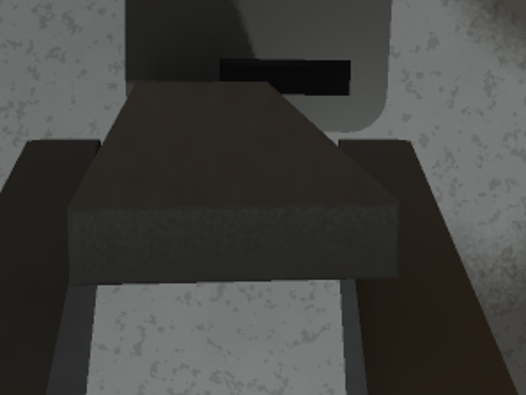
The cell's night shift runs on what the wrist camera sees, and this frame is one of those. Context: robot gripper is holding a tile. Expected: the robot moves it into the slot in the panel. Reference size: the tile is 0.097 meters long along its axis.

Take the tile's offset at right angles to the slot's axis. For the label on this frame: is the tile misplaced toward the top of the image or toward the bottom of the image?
Bottom
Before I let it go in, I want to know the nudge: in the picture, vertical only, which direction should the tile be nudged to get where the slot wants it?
Up
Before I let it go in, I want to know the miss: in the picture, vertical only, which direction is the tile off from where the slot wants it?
Down
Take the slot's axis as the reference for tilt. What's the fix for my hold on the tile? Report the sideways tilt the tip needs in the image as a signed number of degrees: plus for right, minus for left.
2°
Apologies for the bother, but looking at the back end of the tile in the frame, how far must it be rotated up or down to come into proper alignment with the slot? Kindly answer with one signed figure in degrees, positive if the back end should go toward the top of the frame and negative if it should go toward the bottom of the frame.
-4°
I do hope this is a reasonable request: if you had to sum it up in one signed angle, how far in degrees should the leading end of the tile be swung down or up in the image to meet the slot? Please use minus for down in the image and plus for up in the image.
+4°
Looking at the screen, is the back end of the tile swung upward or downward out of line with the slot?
upward
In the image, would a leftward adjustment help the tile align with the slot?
No
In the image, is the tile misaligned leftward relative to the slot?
Yes
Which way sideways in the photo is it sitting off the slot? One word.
left
